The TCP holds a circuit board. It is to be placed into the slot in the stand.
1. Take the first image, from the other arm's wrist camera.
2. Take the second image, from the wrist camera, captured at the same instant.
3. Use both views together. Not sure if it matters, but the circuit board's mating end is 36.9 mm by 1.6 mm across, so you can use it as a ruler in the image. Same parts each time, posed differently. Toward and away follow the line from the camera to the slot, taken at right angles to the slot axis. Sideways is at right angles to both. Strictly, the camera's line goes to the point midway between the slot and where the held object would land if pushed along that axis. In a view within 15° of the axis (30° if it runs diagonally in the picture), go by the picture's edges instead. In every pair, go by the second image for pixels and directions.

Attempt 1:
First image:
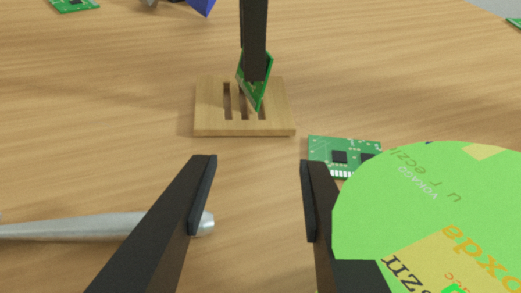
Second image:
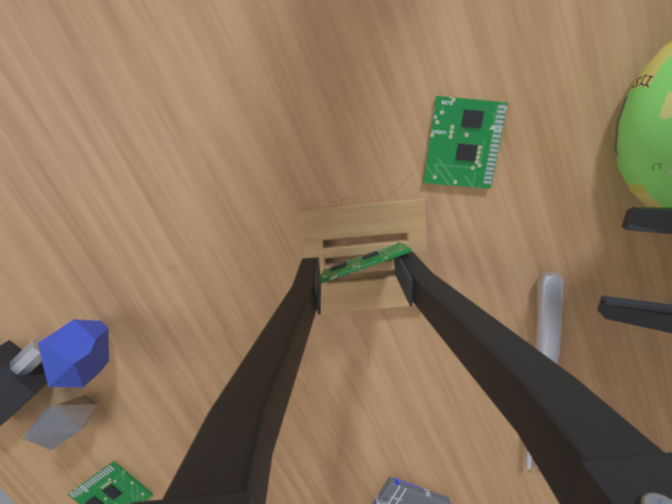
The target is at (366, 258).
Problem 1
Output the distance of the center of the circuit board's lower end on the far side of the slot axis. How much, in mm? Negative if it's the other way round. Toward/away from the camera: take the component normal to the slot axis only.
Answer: -2.2

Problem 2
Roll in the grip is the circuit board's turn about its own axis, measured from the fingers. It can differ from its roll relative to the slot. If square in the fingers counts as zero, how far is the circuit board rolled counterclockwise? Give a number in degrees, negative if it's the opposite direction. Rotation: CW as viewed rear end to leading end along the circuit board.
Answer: +15

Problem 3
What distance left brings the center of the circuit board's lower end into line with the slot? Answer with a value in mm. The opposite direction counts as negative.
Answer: -2.0

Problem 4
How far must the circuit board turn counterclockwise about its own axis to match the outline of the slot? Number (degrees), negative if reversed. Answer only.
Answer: -15

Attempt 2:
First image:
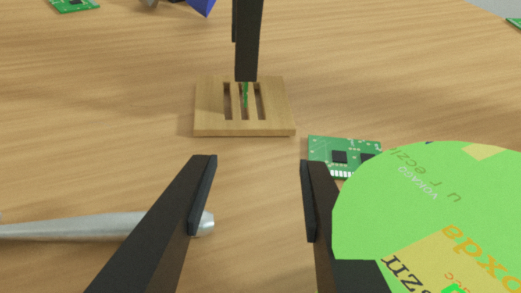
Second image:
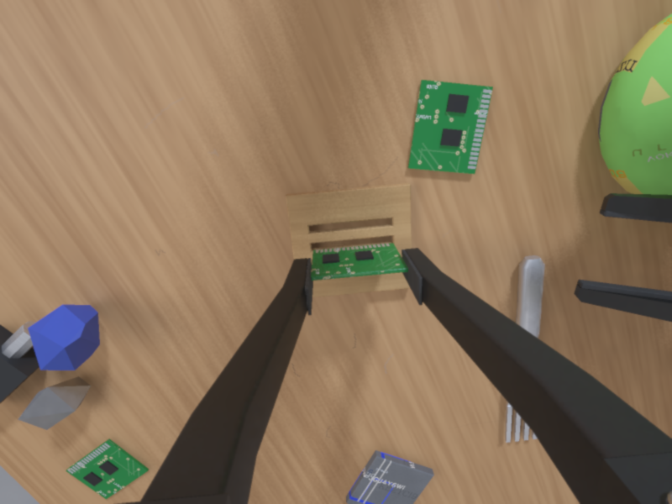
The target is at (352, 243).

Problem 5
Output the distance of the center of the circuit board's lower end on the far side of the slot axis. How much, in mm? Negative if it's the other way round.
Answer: 0.0

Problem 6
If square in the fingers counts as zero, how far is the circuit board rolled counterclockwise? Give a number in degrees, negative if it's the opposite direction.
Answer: 0

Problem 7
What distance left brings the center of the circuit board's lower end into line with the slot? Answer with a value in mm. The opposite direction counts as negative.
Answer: 0.0

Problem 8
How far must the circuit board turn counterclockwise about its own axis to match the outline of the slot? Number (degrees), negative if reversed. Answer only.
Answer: 0

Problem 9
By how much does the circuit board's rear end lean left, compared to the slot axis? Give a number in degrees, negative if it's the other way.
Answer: 0

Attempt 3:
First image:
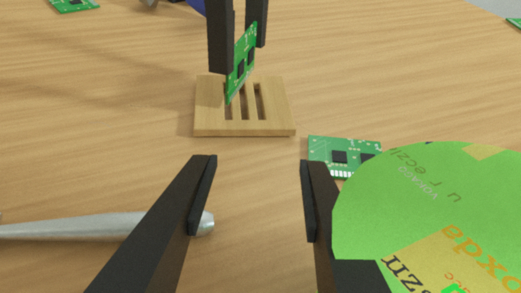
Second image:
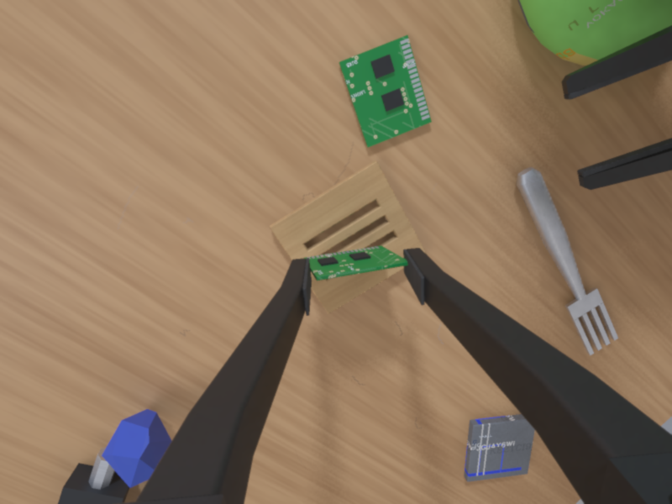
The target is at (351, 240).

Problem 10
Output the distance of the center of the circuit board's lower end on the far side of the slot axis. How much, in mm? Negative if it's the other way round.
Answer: +1.5

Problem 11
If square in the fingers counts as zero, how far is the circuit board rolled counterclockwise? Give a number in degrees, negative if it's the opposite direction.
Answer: +1

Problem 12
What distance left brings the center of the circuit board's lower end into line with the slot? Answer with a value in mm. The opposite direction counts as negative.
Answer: -5.9

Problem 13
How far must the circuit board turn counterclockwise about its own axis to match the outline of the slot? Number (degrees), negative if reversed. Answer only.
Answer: +26

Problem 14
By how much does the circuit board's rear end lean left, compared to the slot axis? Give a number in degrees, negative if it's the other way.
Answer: -7
